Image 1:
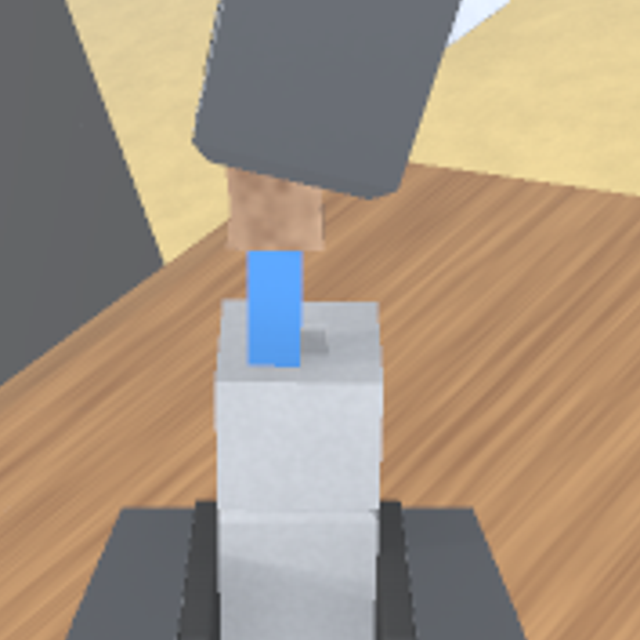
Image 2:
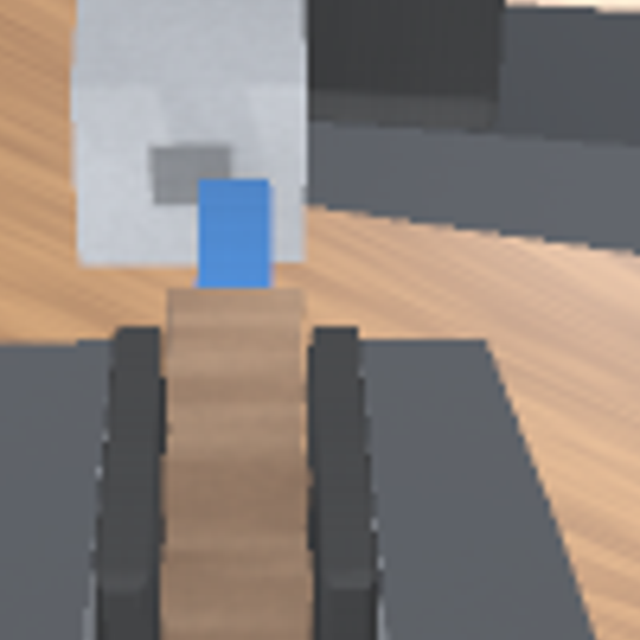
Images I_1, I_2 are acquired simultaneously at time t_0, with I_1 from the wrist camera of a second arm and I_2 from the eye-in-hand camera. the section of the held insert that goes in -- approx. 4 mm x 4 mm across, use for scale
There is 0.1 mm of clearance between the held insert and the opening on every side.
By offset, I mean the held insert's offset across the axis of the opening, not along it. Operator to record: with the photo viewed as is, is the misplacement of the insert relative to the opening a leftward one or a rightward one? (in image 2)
Rightward

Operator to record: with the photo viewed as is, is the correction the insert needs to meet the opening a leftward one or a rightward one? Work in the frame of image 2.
Leftward

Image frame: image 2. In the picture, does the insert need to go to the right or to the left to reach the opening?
It needs to go to the left.

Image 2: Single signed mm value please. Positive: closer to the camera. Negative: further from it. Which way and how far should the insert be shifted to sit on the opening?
1.9

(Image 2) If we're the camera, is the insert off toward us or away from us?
away from us

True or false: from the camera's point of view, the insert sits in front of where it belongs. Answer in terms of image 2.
False
